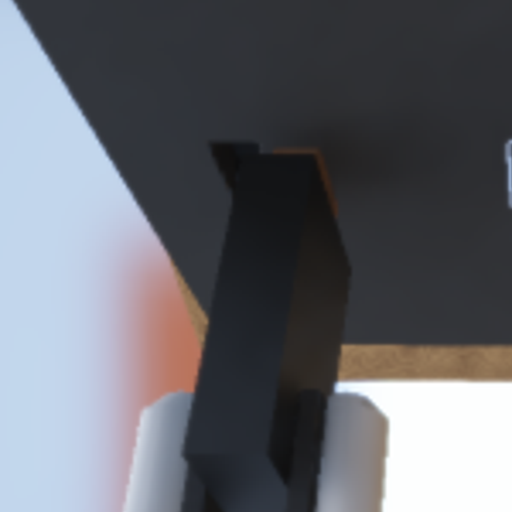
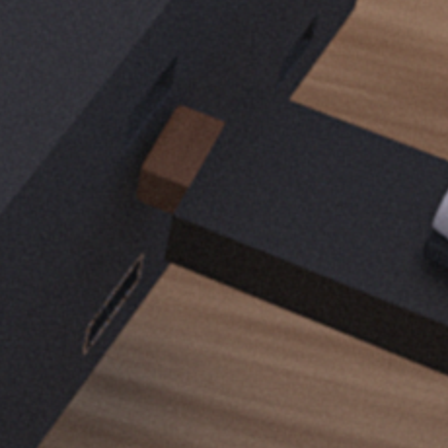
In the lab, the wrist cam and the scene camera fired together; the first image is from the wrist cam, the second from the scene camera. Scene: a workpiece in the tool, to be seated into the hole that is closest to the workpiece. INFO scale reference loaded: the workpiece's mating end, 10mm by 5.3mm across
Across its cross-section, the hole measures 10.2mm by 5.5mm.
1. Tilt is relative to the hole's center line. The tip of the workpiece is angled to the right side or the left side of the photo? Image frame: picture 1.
It is angled to the right side.
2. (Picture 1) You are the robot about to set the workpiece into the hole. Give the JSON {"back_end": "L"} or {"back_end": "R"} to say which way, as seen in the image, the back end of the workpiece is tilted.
{"back_end": "L"}
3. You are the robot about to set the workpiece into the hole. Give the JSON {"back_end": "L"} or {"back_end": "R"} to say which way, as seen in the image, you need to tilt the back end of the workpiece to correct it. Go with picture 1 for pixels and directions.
{"back_end": "R"}
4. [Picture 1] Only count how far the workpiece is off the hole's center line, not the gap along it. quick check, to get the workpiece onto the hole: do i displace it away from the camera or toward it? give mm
away from the camera, 3.1 mm
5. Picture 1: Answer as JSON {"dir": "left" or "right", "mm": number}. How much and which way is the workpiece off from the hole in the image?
{"dir": "right", "mm": 6.8}
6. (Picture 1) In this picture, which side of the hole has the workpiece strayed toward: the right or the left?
It has strayed toward the right.
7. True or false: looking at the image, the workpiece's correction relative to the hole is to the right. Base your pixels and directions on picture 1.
False
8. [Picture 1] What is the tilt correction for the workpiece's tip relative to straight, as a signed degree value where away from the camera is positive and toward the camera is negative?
-5°
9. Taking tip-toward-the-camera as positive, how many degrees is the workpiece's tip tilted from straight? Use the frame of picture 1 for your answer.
-5 degrees
